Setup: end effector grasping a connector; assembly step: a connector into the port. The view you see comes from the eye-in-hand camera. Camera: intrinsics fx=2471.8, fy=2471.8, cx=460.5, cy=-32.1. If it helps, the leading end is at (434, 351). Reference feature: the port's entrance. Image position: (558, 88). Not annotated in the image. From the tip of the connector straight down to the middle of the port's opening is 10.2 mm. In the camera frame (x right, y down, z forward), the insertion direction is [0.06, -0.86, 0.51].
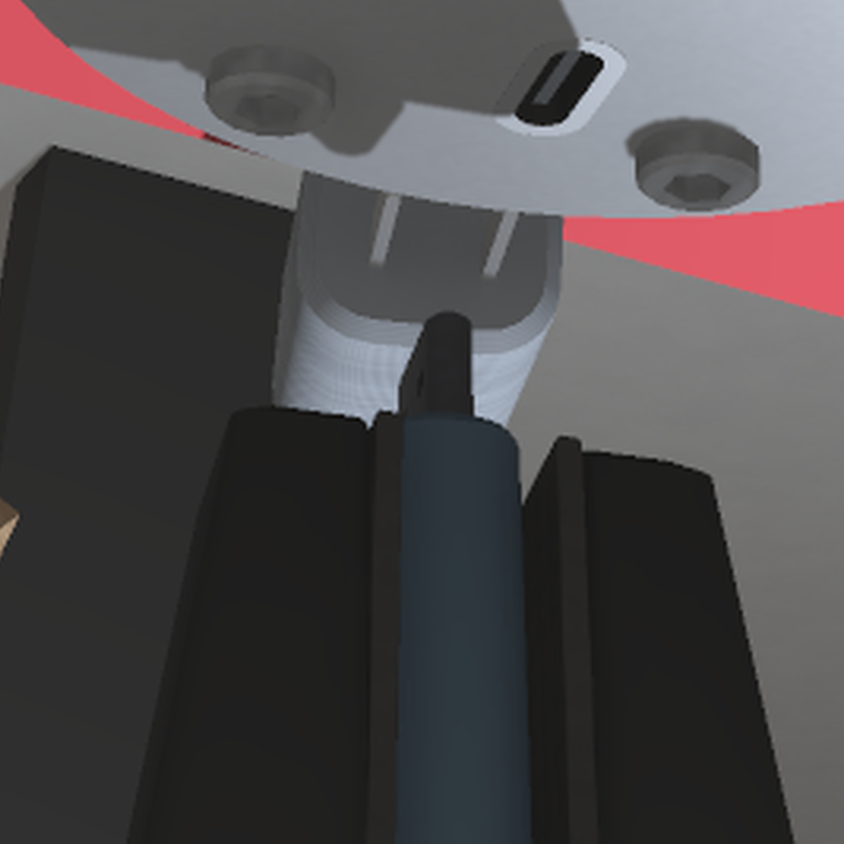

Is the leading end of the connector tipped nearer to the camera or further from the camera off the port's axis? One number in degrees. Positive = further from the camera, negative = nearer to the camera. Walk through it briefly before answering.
If it were straight, the connector would be seen about 68° from end-on
It's seen about 58° from end-on
Its rear end leans 68 - 58 = 10° nearer to the camera, so its leading end points further from the camera
=> 10
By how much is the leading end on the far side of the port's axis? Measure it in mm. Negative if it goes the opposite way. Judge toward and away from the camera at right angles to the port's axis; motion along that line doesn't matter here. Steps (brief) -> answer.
Leading end at (434, 351), port at (558, 88)
Gap along the axis ≈ 10.2 mm
Pushed straight in, it lands at (446, 177)
Its miss has a component of 95.1 px further from the camera
Scale that way ≈ 8.58 px/mm
Offset = 95.1 / 8.58 = 11.1 mm
=> 11.1
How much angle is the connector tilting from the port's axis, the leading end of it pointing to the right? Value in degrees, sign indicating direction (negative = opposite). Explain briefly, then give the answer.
Leading end at (434, 351)
20 mm back along its center line: (436, 708)
If it were straight, that would be at (410, 733)
The difference has a component of 26.7 px to the right
At about 20.66 px/mm, that's 26.7 / 20.66 = 1.3 mm
Its rear end leans asin(1.3 / 20) = 4° that way, so its leading end points to the left
=> -4
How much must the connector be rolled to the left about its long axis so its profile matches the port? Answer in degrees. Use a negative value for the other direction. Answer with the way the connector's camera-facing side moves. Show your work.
Across its leading end, its midline runs from (412, 348) to (457, 354)
Matched to the port, that would run from (412, 347) to (457, 354)
So it's rolled about 2° to the left
=> -2
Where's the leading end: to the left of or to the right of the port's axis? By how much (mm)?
5.7 mm left
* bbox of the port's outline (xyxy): [514, 49, 603, 125]
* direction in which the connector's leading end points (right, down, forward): [-0.01, -0.75, 0.66]
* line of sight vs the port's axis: 62°
